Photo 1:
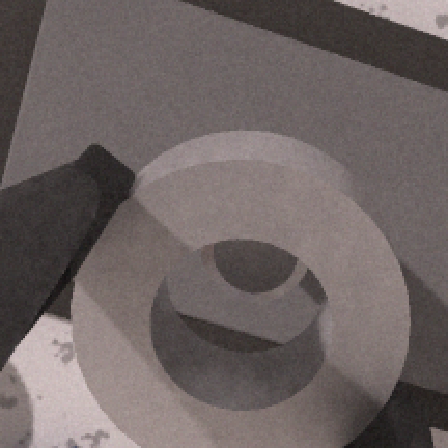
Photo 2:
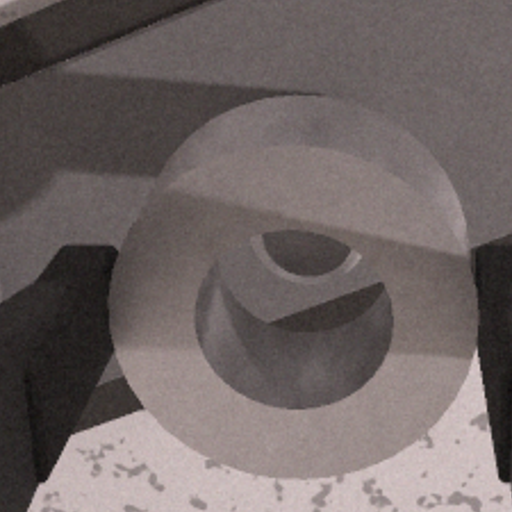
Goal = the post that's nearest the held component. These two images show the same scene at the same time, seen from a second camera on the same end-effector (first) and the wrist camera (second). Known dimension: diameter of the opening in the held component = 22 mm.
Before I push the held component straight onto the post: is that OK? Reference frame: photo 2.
Yes. It's lined up and straight, so push it straight on.
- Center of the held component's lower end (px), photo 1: [246, 277]
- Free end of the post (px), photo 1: [255, 253]
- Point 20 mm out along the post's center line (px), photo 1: [251, 296]
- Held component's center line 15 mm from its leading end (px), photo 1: [242, 313]
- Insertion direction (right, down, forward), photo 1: [-0.03, -0.33, 0.94]
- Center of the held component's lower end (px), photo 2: [305, 253]
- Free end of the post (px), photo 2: [308, 234]
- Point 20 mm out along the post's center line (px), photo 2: [297, 295]
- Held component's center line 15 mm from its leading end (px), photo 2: [297, 303]
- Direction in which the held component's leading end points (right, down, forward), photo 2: [0.00, -0.41, 0.91]
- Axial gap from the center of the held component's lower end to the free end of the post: 9.8 mm
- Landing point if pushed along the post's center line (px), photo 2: [310, 225]
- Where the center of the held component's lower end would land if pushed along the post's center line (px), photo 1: [249, 257]

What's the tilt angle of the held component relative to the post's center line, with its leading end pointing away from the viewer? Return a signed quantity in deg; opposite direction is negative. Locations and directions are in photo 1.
0
